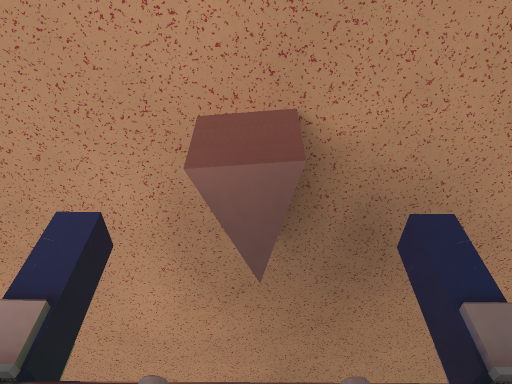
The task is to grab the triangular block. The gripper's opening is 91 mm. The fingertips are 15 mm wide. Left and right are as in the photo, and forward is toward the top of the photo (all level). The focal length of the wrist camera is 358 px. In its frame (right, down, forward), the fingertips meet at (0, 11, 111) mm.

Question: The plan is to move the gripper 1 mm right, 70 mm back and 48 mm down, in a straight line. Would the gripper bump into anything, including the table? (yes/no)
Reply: no

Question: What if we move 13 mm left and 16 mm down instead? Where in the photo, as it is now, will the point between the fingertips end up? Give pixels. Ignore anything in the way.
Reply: (218, 193)

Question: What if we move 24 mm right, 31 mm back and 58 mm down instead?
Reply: (304, 186)

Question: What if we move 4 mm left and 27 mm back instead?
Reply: (245, 279)

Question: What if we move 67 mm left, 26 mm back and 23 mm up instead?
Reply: (37, 340)

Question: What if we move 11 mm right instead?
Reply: (289, 227)

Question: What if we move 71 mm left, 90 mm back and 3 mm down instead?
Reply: (107, 352)

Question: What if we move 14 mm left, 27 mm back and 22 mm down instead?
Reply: (220, 233)

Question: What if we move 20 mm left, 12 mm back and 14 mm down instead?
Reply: (199, 222)
